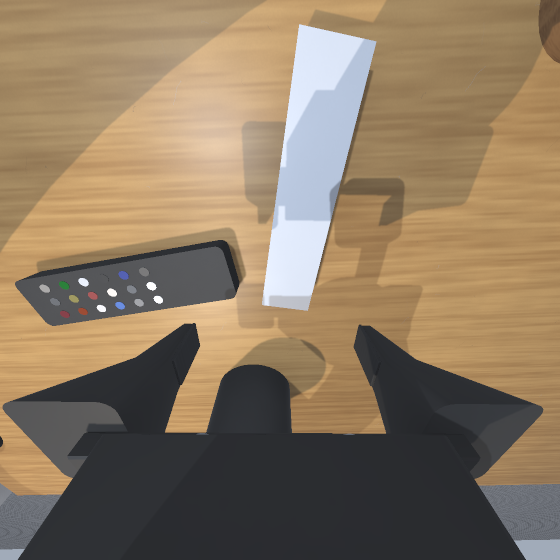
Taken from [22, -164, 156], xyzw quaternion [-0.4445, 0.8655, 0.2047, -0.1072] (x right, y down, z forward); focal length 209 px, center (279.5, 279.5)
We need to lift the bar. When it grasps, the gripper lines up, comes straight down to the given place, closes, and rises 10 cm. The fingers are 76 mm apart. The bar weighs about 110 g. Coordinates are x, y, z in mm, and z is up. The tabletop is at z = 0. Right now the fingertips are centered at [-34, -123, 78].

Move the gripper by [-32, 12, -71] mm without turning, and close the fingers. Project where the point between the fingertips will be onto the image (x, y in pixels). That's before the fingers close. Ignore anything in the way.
[288, 307]

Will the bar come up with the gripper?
No

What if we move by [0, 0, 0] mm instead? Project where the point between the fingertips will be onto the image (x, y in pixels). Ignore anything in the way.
[277, 335]

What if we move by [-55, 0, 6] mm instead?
[335, 405]

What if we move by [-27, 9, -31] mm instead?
[290, 334]

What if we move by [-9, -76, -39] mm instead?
[395, 237]

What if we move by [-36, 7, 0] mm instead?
[305, 382]

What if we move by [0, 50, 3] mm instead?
[201, 381]

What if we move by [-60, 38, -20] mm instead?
[283, 392]
